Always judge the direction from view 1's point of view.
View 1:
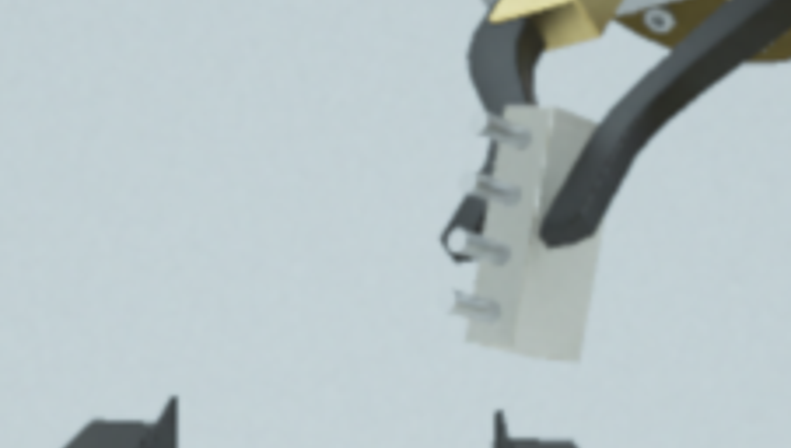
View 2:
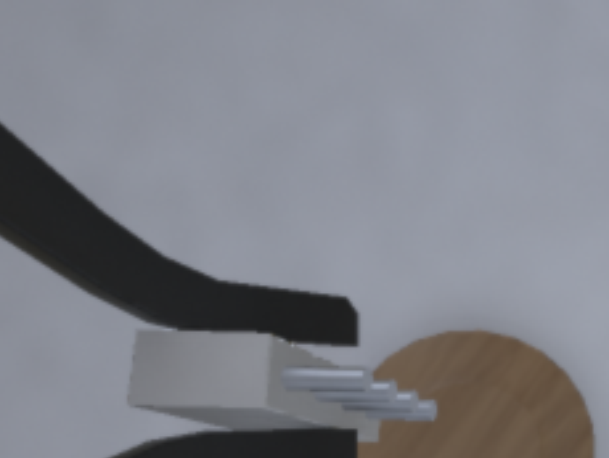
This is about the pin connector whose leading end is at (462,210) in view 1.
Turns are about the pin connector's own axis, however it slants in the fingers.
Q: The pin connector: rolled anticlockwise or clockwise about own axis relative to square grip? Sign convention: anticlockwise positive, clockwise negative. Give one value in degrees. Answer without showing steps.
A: -9.8
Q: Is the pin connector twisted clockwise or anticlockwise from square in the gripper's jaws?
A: Clockwise
